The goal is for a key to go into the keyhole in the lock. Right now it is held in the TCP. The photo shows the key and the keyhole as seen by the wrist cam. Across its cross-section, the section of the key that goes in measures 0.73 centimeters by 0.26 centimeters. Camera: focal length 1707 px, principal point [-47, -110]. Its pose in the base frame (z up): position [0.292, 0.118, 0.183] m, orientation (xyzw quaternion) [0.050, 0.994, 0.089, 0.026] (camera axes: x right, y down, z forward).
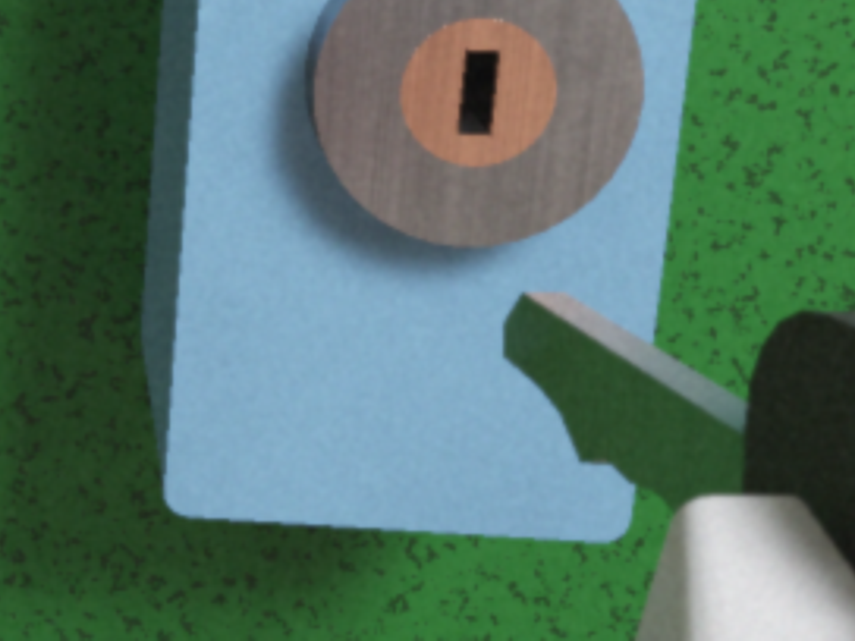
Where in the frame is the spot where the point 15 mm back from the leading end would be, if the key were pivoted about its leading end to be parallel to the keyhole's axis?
[605, 463]

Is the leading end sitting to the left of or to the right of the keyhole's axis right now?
Left

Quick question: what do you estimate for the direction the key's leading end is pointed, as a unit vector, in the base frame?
[0.08, 0.18, -0.98]

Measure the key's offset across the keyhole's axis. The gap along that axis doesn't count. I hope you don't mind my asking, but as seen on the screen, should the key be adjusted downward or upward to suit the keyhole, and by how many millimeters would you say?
Upward, 2.5 mm

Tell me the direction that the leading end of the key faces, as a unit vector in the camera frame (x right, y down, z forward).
[-0.02, 0.01, 1.00]

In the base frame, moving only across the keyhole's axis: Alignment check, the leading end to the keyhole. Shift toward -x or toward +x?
-x

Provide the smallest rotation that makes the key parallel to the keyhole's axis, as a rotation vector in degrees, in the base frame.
[-10, 5, 0]

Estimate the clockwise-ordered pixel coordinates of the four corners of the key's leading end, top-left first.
[503, 321], [545, 322], [544, 358], [502, 356]

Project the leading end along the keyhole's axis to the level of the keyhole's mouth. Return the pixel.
[379, 119]

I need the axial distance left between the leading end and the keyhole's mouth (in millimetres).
43.7 mm

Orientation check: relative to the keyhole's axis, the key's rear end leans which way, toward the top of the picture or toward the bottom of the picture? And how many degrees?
Up, 11°

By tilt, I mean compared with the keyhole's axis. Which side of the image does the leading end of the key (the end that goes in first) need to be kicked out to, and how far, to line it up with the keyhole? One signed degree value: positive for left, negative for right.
-4°

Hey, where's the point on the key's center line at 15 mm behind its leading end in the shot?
[624, 412]

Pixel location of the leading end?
[524, 339]

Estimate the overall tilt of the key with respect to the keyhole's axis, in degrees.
11°
